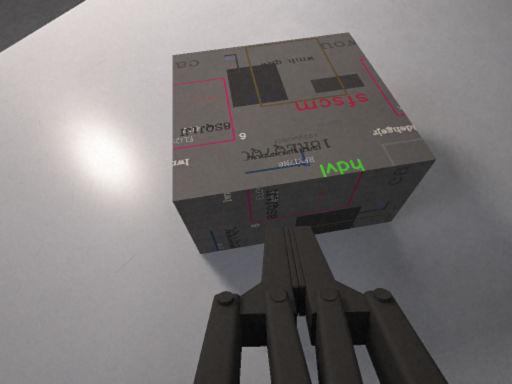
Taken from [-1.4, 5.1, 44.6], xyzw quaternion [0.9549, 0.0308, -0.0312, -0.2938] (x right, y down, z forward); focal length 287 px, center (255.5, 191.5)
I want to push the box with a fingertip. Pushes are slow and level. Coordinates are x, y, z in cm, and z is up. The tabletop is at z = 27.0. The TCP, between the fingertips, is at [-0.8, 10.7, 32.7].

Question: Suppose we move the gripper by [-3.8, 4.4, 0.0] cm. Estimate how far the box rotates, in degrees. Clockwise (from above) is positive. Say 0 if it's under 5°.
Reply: 18

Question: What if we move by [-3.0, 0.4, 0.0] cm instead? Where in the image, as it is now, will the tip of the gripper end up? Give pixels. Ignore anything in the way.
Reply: [222, 228]
